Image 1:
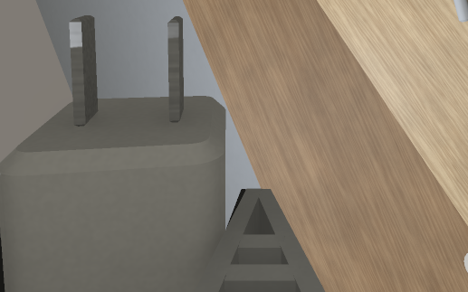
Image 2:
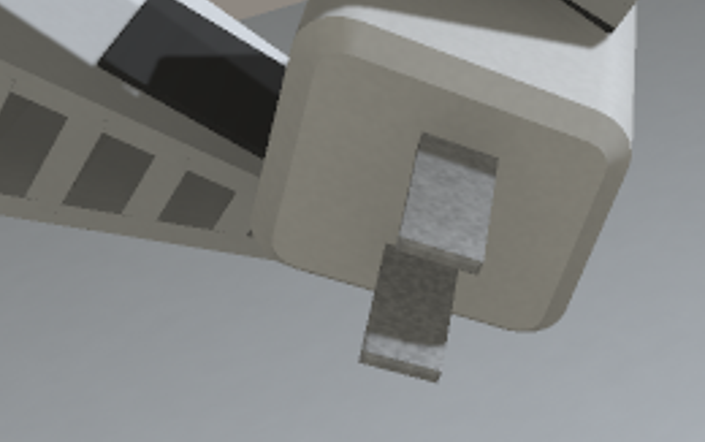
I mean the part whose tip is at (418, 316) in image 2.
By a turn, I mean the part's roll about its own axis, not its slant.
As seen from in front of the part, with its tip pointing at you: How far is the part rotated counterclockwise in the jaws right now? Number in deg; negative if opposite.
14
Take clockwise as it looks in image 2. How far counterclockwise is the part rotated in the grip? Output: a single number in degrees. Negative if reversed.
14
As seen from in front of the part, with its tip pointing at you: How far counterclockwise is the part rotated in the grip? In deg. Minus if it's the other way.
14
